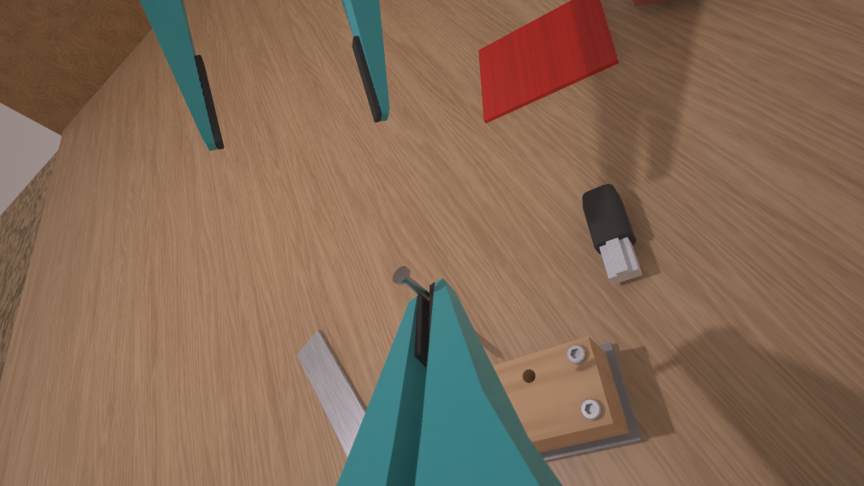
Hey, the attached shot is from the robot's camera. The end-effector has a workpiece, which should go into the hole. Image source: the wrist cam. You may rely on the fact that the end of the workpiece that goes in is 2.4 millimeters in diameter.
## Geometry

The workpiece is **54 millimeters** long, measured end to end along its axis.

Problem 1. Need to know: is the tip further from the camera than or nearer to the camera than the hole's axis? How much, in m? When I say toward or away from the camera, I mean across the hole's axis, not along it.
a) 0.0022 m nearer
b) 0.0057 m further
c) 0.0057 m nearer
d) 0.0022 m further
a
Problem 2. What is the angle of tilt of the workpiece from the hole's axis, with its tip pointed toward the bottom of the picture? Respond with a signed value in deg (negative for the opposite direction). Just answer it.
+6
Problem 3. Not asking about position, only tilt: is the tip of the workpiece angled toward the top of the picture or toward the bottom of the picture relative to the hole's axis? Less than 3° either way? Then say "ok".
down
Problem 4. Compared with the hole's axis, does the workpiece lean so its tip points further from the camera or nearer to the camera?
nearer
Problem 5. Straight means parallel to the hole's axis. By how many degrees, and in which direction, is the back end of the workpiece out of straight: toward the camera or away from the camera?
8°, away from the camera
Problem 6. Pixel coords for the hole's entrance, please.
(528, 375)
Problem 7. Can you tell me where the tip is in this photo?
(503, 358)
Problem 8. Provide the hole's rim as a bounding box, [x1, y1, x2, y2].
[522, 369, 535, 382]
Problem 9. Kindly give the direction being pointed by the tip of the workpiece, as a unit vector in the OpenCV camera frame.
[0.59, 0.55, 0.59]
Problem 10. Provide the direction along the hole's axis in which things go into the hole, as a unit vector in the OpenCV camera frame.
[0.55, 0.43, 0.71]
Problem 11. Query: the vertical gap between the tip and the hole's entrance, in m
0.0254 m
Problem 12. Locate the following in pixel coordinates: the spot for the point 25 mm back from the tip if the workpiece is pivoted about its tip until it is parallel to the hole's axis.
(464, 335)
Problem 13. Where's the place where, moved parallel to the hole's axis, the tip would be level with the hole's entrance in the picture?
(534, 376)
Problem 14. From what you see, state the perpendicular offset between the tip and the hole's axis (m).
0.0023 m
